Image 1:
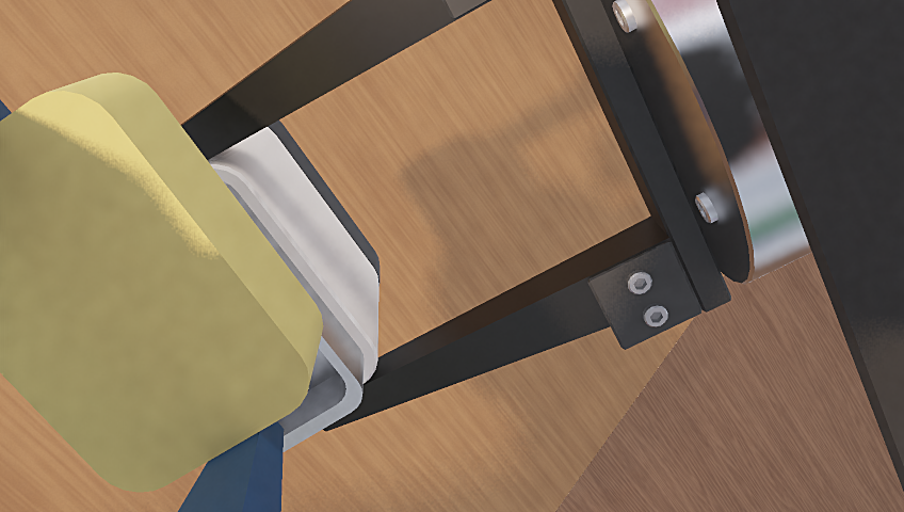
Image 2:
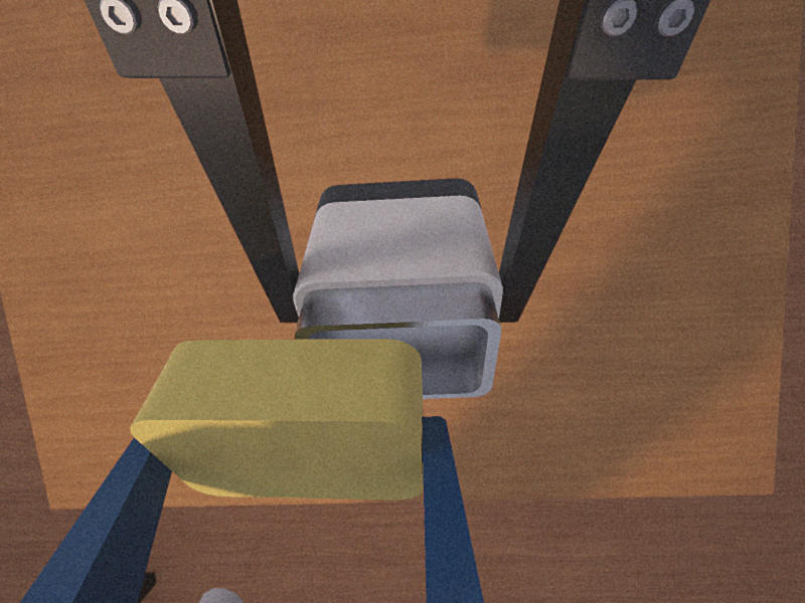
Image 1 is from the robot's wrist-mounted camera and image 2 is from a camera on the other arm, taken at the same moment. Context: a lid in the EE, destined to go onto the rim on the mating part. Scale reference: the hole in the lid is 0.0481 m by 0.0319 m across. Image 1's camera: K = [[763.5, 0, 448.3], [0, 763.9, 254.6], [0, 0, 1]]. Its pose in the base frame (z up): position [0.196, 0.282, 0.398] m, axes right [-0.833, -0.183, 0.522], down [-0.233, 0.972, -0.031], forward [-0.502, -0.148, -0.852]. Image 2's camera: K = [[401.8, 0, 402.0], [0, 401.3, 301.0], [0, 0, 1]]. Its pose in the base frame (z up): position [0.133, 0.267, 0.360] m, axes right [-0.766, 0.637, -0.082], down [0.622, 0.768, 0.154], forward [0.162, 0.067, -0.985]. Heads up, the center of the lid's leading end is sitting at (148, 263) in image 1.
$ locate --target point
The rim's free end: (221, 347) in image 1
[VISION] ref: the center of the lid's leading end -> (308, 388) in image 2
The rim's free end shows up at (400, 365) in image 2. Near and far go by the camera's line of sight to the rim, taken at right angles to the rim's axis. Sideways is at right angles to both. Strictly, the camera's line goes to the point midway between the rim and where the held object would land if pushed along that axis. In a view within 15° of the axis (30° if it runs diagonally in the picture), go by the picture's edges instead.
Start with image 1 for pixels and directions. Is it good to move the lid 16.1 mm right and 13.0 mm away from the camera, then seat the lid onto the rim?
Not yet. Swing the lid's tail end 2.6° right, pivoting on its leading end. Then make that move, and slide it straight on.
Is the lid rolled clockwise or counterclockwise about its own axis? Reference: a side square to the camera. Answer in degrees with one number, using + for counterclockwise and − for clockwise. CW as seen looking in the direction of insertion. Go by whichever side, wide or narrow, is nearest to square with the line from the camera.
-13.9
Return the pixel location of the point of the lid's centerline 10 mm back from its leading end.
(125, 289)
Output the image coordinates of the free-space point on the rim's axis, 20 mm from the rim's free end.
(194, 413)
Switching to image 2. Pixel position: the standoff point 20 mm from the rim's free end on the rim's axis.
(400, 442)
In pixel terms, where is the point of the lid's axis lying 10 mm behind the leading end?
(298, 430)
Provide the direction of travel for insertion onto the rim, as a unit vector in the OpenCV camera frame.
[0.00, -0.69, 0.72]
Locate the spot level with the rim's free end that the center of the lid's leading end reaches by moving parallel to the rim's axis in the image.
(314, 357)
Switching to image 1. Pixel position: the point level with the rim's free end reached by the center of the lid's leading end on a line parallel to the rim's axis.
(164, 242)
